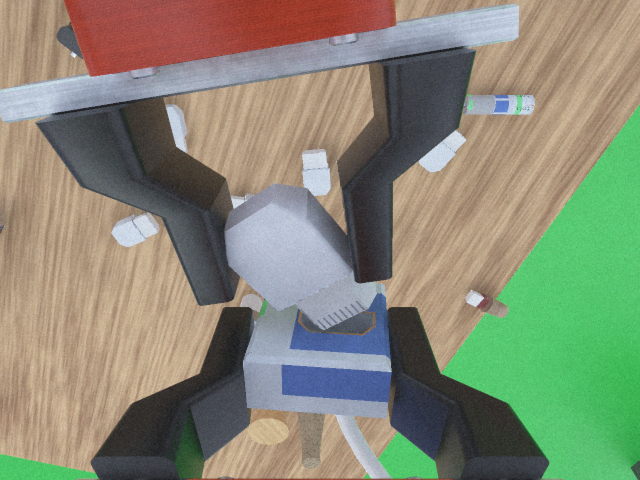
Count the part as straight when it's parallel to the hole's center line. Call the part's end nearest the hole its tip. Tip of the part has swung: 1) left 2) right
2
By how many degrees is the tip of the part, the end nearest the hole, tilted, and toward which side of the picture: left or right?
35° to the right
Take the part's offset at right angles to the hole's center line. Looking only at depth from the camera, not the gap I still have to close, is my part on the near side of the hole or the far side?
It's on the near side.
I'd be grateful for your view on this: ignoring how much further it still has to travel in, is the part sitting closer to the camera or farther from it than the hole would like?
closer
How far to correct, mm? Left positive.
2.0 mm
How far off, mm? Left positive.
-2.0 mm
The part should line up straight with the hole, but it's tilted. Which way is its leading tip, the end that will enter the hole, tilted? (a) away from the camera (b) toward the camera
a
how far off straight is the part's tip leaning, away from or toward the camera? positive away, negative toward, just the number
+13°
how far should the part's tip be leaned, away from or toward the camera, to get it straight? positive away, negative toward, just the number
-13°
